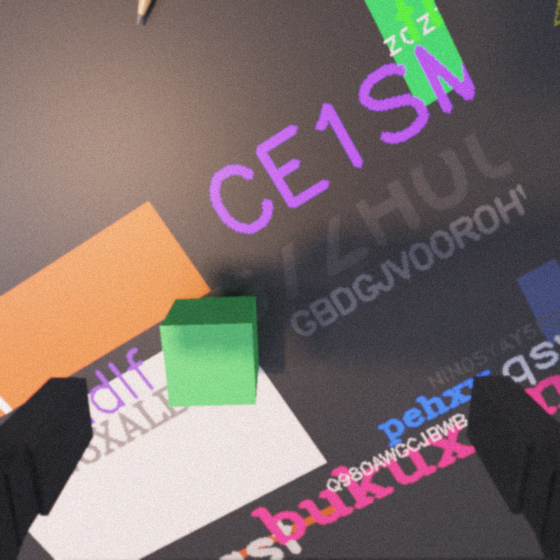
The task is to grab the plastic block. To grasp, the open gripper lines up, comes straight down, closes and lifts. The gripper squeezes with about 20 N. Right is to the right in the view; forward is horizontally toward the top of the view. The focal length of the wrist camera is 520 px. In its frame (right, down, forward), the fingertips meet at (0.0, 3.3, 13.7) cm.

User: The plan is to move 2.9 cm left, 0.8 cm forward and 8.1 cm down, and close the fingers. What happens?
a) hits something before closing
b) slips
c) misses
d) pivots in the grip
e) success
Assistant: c

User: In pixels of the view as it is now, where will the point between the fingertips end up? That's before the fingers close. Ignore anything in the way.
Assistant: (207, 282)

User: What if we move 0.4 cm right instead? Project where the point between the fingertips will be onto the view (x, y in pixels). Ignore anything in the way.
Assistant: (296, 406)

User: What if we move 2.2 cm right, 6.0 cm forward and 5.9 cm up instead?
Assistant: (463, 230)

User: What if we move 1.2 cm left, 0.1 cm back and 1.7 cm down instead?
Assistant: (237, 379)

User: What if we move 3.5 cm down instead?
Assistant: (279, 349)

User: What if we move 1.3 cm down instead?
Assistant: (279, 383)

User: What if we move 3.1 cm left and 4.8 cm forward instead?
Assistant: (148, 227)

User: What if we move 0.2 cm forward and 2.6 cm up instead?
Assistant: (280, 462)

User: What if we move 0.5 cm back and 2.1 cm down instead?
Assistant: (279, 384)
